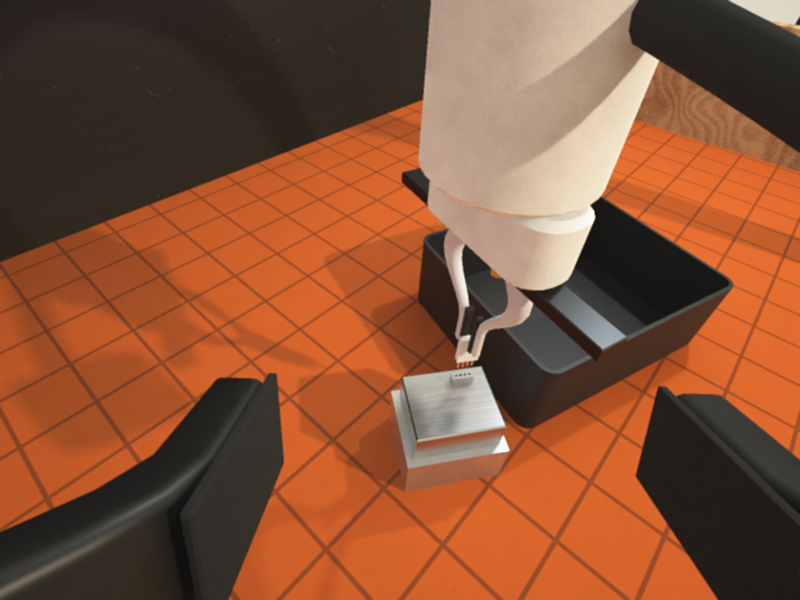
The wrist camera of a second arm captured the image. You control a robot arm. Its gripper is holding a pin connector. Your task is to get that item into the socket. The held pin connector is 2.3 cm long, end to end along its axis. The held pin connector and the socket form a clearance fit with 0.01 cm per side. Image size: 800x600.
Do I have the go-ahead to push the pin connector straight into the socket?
Yes. It's lined up and straight, so slide it straight in.
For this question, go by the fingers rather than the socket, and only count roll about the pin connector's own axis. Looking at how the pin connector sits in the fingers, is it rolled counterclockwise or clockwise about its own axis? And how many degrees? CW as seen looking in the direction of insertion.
18.6° clockwise
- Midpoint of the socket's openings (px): (462, 374)
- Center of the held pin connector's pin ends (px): (464, 365)
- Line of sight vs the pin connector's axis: 38.4°
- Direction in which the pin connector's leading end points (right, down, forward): [-0.05, 0.71, 0.70]
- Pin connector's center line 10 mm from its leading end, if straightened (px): (467, 354)
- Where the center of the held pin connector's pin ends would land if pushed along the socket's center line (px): (462, 374)
